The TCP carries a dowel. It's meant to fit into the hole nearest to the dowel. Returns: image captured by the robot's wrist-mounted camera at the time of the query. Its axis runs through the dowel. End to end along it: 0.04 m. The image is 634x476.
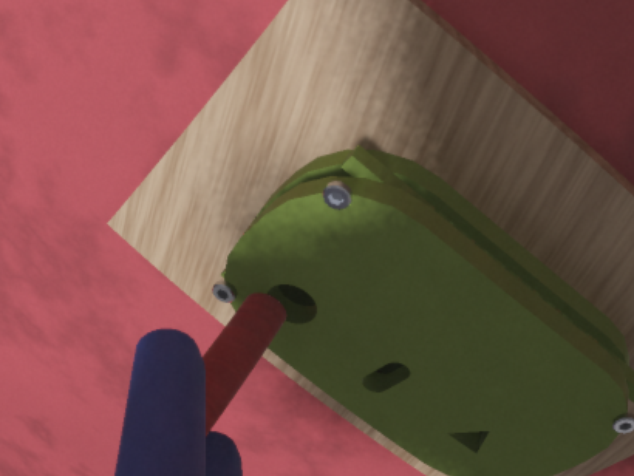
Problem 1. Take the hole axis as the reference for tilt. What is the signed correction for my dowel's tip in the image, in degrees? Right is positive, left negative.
-2°

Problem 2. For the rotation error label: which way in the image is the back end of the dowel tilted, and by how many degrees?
Left, 2°

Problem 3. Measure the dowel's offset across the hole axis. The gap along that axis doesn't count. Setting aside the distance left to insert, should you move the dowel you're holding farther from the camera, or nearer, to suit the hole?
Nearer

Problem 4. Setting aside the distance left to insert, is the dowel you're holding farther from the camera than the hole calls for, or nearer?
Farther
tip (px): (266, 307)
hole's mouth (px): (291, 304)
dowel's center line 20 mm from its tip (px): (211, 385)
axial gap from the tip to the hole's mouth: 1 mm
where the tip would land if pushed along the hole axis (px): (268, 304)
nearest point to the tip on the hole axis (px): (289, 307)
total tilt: 2°
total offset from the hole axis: 5 mm
